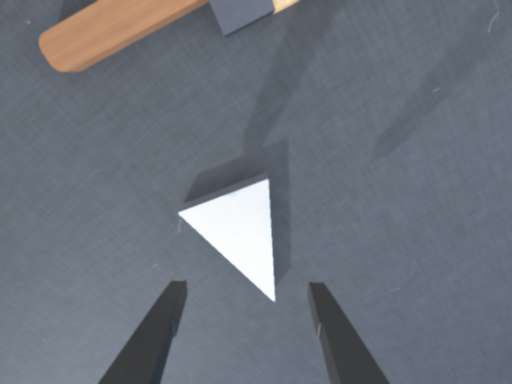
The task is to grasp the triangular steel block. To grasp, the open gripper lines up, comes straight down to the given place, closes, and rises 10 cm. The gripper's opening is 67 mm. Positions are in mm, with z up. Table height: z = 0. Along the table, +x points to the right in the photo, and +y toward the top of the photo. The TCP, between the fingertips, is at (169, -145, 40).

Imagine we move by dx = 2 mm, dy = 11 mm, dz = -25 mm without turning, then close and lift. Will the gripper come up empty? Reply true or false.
true

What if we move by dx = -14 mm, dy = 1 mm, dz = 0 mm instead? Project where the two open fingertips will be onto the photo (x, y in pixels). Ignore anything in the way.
(161, 285) and (282, 287)

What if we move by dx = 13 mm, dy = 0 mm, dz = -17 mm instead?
(213, 266) and (323, 268)

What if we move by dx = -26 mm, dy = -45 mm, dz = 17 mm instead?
(142, 370) and (261, 370)
